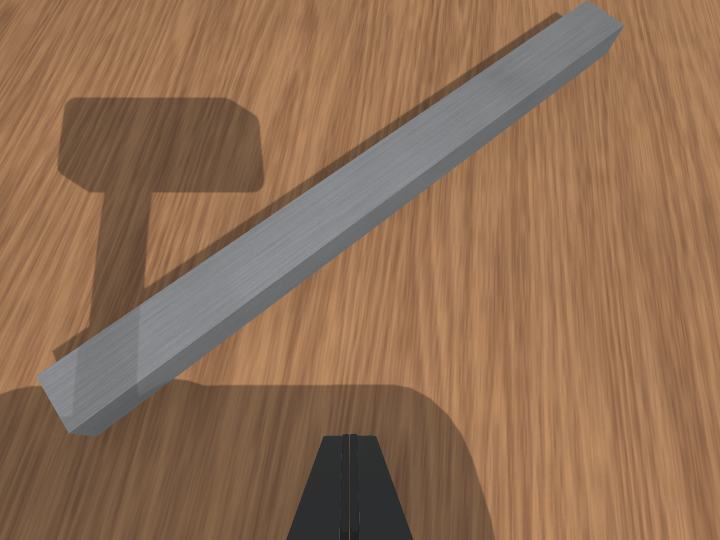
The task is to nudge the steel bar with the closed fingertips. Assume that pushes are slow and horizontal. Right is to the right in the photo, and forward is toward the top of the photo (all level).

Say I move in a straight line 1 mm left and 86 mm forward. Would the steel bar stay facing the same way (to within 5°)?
No

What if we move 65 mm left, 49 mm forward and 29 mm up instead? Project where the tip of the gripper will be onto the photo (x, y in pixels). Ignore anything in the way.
(96, 232)
